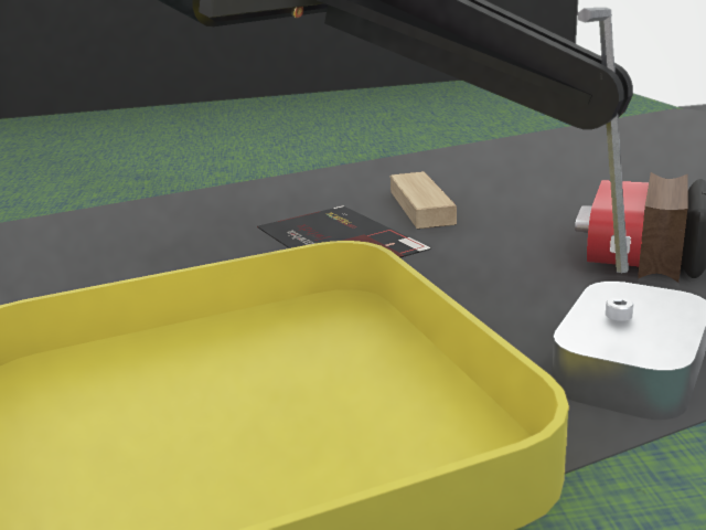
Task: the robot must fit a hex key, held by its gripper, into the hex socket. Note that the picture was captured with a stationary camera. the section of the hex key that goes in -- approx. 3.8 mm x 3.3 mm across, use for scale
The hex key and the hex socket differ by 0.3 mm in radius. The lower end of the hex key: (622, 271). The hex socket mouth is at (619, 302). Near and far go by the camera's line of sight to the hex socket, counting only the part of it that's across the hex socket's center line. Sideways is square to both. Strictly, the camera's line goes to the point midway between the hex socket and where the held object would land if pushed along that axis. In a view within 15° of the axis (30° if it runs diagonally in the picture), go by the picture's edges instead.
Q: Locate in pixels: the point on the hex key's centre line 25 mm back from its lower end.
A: (617, 195)
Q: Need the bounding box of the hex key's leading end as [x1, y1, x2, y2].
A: [616, 269, 628, 273]
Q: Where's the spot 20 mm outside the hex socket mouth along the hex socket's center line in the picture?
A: (624, 245)
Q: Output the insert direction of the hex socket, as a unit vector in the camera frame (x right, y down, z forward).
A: [0.06, 0.92, 0.38]
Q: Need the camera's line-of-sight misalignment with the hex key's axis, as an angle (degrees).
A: 72 degrees
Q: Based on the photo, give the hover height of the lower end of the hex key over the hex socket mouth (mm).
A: 11 mm
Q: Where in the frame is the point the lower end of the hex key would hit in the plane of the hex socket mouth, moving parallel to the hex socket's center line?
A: (619, 302)
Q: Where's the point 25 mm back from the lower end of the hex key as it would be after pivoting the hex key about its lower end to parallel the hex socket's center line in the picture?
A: (629, 196)
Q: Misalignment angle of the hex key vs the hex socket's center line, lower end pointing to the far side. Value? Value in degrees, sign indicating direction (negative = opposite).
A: -5
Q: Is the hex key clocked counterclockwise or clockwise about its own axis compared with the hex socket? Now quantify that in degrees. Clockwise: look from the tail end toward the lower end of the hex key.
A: Unclear from this view: somewhere between 9 degrees clockwise and 32 degrees counterclockwise. I'd look again from closer, or from another side.
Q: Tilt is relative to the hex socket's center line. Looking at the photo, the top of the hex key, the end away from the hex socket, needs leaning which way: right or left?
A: right
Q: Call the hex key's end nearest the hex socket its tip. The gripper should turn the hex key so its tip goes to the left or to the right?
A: So the tip goes to the left.
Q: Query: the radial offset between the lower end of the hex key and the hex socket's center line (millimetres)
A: 0 mm
